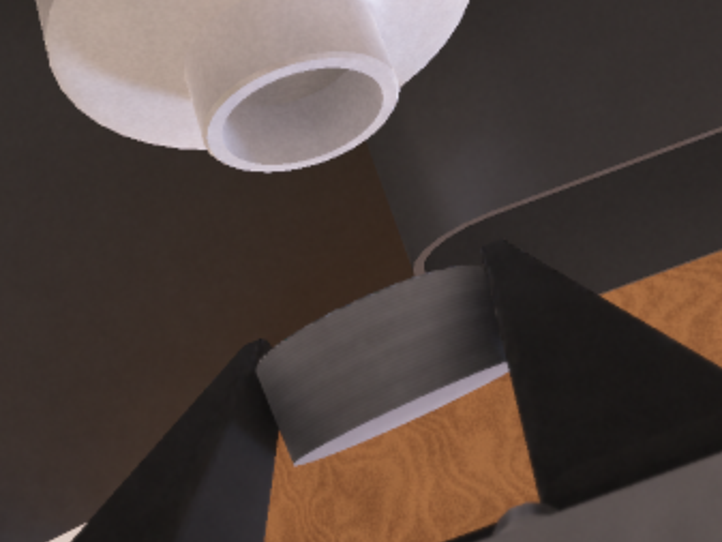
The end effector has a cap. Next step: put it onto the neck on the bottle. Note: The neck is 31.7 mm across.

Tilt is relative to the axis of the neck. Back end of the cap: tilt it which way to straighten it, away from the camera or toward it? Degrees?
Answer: Toward the camera, 6°
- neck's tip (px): (304, 119)
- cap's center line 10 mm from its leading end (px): (400, 385)
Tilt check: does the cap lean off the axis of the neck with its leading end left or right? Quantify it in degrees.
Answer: 5 degrees left
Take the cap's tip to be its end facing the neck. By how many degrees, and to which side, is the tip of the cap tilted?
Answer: 5° to the left
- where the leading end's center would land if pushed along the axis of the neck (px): (304, 120)
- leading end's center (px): (371, 321)
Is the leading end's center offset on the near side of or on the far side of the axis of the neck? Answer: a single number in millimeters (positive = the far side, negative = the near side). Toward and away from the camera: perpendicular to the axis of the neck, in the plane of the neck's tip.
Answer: 0.0
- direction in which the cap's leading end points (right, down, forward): [-0.41, -0.88, 0.24]
